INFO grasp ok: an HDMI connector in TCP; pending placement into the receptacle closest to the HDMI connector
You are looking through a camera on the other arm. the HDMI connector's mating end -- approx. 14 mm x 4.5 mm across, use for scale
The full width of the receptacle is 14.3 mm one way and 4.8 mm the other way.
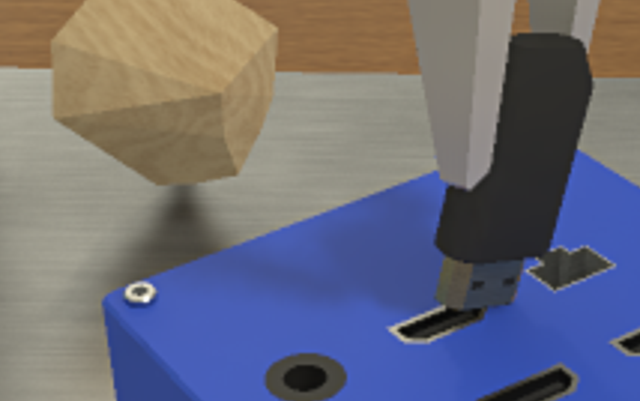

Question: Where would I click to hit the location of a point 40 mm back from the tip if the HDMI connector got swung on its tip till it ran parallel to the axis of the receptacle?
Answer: [486, 65]

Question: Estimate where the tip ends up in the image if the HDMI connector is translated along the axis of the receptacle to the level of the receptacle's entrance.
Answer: [478, 312]

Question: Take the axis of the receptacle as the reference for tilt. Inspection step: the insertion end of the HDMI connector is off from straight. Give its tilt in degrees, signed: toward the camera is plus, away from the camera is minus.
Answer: 11°

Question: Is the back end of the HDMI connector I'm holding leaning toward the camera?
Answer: No.

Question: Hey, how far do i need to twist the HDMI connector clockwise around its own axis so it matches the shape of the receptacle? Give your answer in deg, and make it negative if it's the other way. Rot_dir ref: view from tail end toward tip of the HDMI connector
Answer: -1

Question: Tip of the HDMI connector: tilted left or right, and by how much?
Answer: Left by 11°

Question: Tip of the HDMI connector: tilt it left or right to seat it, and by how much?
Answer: Right by 11°

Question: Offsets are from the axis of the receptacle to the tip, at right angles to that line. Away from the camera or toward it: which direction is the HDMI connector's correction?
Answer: Toward the camera.

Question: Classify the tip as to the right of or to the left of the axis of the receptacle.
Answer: Right

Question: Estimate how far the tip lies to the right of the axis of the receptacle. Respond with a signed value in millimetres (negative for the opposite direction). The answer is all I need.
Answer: +5

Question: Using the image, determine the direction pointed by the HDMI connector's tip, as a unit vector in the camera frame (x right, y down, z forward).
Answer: [-0.15, 0.86, 0.50]

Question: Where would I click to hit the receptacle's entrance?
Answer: [442, 321]

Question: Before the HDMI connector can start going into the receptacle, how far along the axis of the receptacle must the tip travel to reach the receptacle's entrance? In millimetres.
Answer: 2 mm

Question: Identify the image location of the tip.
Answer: [478, 301]
